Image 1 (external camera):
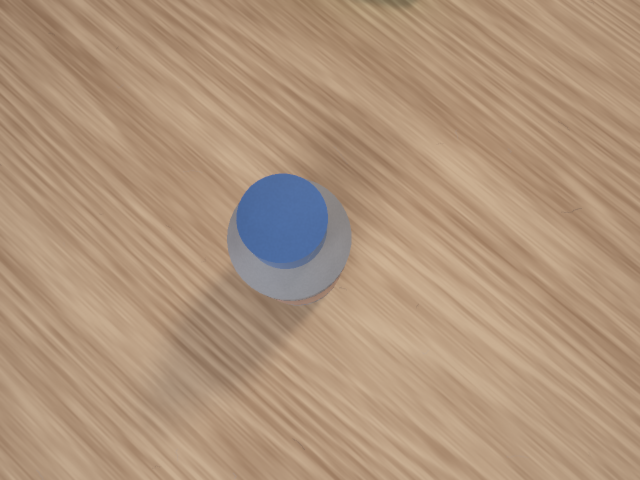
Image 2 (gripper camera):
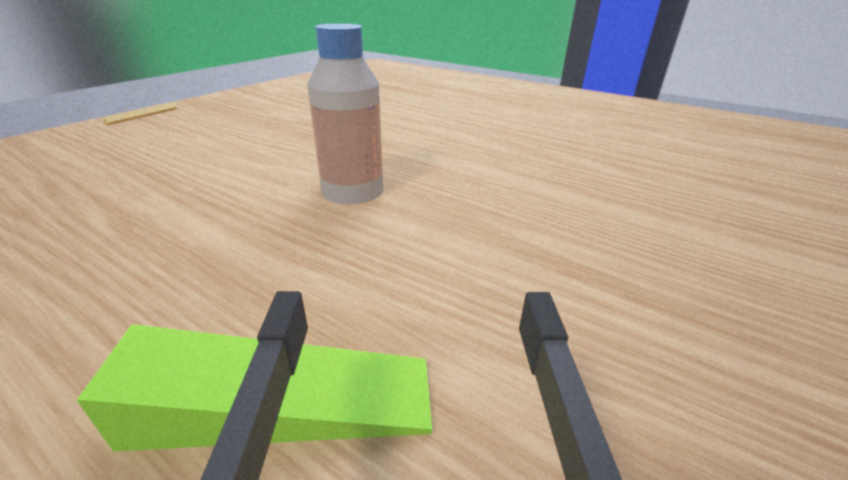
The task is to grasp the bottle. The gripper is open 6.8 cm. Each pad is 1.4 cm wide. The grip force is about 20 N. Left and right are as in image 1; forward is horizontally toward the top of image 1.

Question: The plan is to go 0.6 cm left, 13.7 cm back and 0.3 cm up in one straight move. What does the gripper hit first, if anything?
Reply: Nothing
